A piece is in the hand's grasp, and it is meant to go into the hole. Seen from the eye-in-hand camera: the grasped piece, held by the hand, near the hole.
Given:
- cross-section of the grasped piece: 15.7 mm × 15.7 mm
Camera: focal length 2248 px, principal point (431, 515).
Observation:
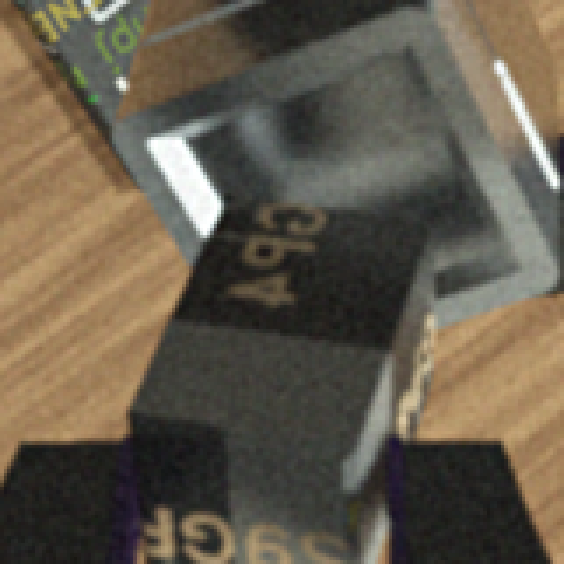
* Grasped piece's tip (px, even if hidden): (334, 283)
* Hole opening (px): (339, 207)
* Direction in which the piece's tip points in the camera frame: [0.20, -0.69, 0.69]
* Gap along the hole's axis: 5.2 mm
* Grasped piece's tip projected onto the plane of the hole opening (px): (339, 245)
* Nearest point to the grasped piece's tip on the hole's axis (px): (334, 245)

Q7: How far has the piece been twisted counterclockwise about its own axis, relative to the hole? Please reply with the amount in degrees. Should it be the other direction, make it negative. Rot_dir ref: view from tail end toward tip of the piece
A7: -25

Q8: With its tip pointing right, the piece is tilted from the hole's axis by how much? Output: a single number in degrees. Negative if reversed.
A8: 9

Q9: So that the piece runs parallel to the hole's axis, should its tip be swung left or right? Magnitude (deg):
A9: Left, 9 deg

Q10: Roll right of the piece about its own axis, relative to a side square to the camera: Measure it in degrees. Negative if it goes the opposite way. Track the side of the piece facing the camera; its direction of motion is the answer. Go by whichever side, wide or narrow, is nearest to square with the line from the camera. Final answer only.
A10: -17

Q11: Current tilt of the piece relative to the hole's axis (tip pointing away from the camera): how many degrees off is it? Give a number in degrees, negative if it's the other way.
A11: -6

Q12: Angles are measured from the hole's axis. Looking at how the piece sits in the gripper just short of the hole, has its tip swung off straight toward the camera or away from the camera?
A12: Its tip has swung 6° toward the camera.

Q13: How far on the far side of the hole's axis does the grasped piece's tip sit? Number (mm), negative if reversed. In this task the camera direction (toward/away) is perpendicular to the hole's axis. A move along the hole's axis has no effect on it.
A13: 3.5

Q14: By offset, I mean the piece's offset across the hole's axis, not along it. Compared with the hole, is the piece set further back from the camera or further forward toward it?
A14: Further back
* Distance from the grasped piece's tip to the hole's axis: 3.5 mm
